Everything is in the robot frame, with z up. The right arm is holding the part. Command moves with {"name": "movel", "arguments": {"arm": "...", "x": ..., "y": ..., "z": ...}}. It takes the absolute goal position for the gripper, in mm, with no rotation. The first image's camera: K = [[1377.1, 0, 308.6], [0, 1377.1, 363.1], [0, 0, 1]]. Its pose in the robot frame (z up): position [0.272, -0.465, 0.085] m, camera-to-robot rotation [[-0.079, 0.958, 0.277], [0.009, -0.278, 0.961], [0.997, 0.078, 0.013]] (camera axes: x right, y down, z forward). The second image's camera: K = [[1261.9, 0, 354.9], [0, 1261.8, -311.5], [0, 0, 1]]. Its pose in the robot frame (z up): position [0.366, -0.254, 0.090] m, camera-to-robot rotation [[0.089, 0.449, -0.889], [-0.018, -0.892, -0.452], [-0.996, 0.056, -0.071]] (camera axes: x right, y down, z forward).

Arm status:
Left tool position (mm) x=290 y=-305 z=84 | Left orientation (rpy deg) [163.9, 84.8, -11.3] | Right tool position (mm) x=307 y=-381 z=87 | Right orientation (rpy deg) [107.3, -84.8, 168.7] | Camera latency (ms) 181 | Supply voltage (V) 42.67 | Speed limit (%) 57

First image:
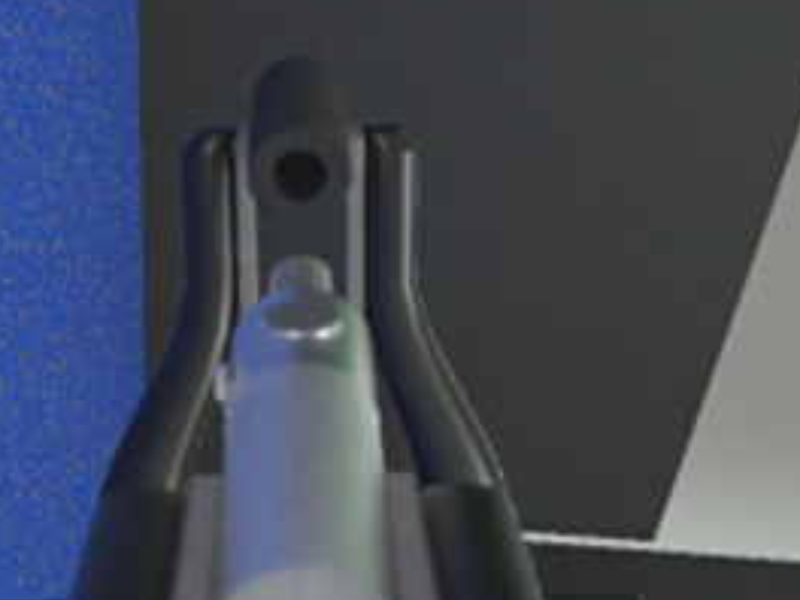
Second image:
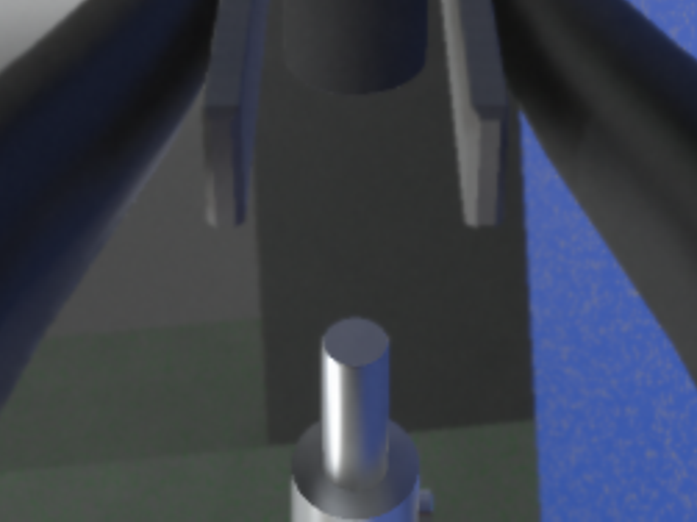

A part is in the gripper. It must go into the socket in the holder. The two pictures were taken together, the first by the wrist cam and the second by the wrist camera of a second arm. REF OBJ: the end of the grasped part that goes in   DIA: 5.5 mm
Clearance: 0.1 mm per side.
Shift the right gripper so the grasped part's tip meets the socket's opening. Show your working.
Now at x=307 y=-381 z=87
Move by x=-5 y=25 z=-1
x: 307 - 5 = 302
y: -381 + 25 = -356
z: 87 - 1 = 86
Final answer: {"name": "movel", "arguments": {"arm": "right", "x": 302, "y": -356, "z": 86}}
